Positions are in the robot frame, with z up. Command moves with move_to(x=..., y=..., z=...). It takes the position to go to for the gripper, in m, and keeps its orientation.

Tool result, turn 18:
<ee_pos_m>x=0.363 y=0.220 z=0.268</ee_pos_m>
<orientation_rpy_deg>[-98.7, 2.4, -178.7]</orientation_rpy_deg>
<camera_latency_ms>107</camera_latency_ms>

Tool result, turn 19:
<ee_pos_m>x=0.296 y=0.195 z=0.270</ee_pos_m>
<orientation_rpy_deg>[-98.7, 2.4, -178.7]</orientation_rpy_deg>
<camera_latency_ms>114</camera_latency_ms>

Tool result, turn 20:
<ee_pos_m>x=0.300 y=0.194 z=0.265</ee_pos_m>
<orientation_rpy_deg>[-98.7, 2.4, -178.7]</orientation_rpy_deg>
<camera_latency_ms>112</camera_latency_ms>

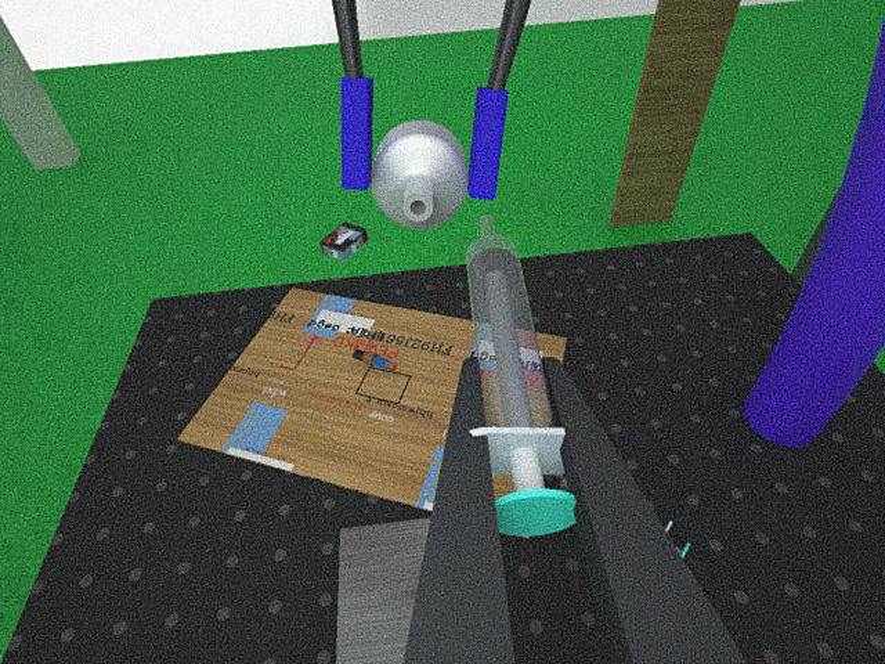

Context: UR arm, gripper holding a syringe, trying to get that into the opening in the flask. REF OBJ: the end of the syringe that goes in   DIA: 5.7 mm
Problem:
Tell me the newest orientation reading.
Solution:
[-98.7, 2.4, -178.7]
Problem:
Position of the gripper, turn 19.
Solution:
x=0.296 y=0.195 z=0.270
